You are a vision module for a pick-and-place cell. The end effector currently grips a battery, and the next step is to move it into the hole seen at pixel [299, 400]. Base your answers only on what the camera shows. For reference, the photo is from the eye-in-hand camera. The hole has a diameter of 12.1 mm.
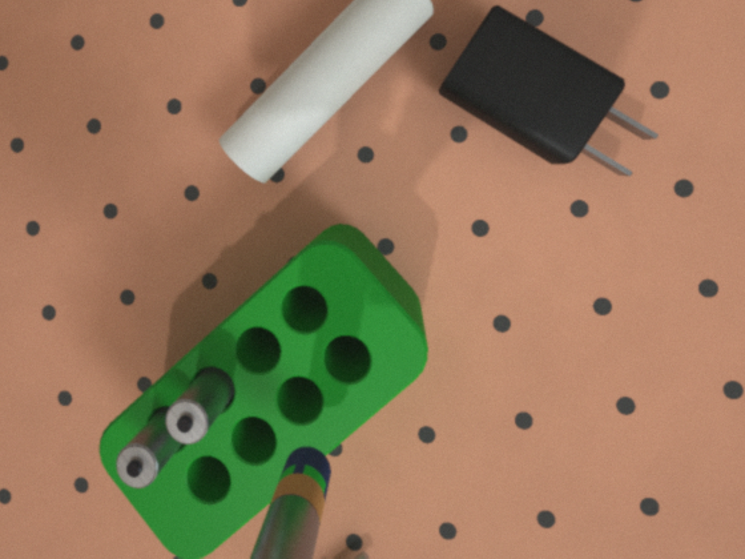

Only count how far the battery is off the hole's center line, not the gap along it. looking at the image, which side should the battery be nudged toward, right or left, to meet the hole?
left

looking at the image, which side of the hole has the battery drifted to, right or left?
right

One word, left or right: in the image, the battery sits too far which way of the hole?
right

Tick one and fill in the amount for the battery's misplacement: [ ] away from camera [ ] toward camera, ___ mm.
Away from camera, 5 mm
